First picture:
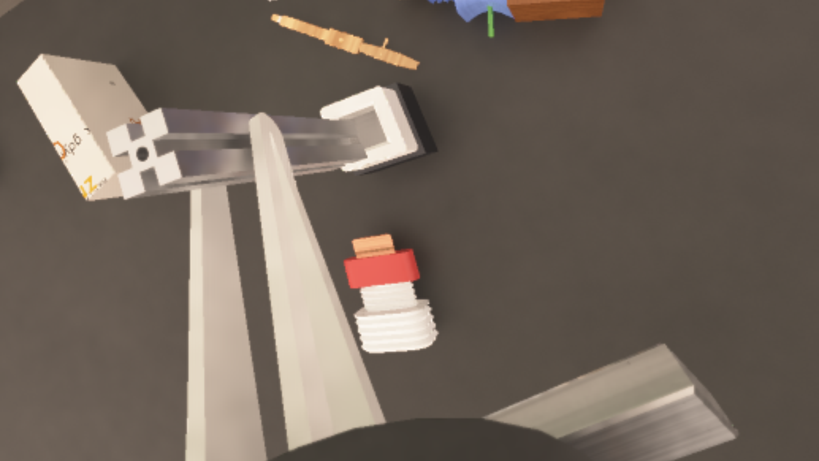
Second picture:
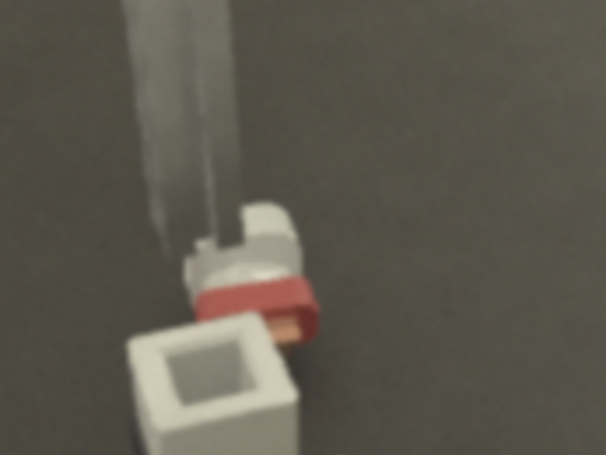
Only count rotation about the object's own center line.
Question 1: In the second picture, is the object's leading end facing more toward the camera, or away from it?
away
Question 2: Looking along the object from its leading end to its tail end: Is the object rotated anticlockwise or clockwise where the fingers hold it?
anticlockwise
